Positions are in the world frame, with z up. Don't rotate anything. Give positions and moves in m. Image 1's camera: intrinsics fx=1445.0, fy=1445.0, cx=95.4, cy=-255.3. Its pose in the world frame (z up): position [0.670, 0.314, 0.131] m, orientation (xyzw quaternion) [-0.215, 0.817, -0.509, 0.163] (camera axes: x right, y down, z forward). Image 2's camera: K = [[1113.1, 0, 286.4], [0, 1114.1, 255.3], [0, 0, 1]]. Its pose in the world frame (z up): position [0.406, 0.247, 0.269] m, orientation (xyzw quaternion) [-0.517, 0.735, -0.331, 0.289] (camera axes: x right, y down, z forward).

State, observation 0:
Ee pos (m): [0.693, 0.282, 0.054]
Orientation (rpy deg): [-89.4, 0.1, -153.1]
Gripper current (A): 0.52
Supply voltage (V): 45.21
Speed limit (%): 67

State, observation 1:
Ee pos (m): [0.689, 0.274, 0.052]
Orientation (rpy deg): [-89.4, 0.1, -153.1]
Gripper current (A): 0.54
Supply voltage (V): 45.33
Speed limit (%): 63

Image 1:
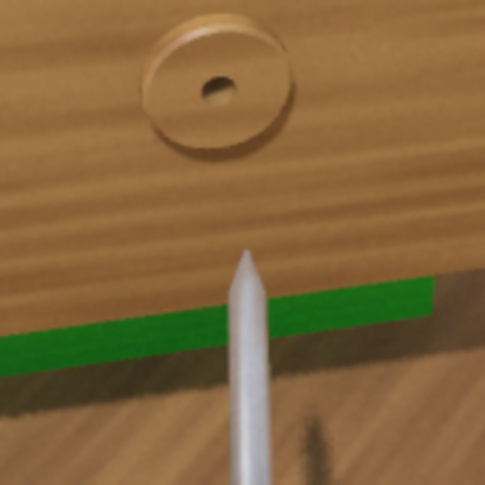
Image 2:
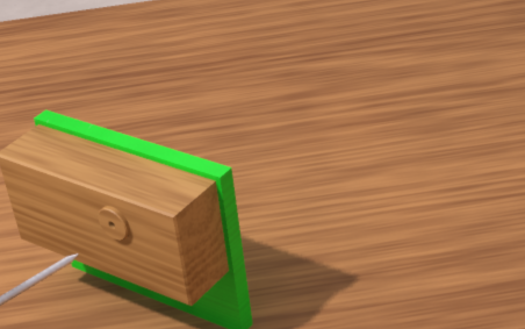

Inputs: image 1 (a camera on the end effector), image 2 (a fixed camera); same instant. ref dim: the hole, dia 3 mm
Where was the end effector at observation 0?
[0.693, 0.282, 0.054]
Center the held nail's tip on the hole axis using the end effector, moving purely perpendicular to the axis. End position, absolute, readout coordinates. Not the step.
[0.688, 0.273, 0.054]
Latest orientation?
[-89.4, 0.1, -153.1]
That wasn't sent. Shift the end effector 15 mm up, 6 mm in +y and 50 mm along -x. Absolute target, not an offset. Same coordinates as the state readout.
[0.639, 0.280, 0.067]
